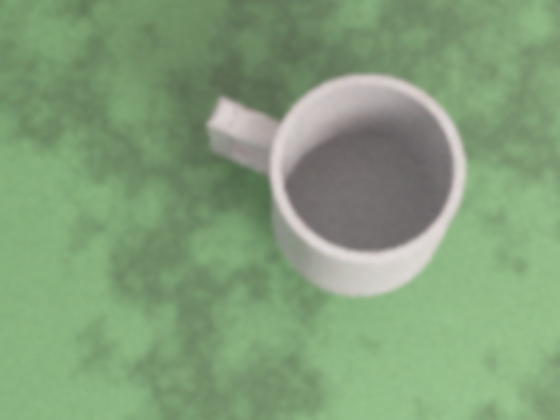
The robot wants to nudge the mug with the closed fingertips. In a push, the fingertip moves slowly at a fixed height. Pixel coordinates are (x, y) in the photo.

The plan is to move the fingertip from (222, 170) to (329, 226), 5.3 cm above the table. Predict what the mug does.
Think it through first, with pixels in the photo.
In the photo, it goes mostly right.
The center of mass is at (347, 187). Projected to the push's height, it's at (349, 175).
The push's line passes below the center of mass.
Pushing right, below the center of mass, turns it counterclockwise.
Answer: It slides, and turns counterclockwise by about 35° (seen from above).
